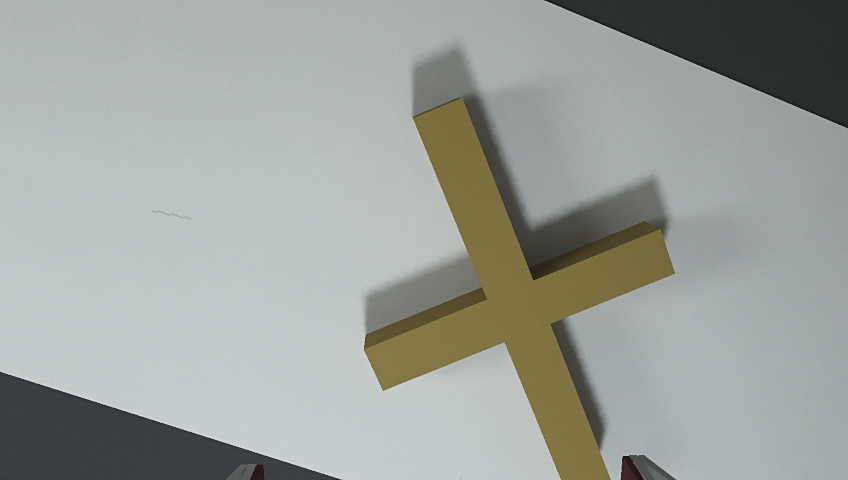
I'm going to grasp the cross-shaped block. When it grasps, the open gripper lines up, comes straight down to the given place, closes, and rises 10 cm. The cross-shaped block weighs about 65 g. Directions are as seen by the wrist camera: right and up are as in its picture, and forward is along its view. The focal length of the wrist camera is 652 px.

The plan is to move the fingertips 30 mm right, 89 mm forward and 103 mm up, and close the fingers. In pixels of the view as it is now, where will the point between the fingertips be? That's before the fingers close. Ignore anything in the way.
(520, 101)

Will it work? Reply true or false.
false

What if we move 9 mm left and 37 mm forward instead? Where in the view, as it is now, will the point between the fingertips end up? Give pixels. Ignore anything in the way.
(409, 426)

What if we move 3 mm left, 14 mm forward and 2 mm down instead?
(431, 463)

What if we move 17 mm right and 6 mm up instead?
(520, 449)
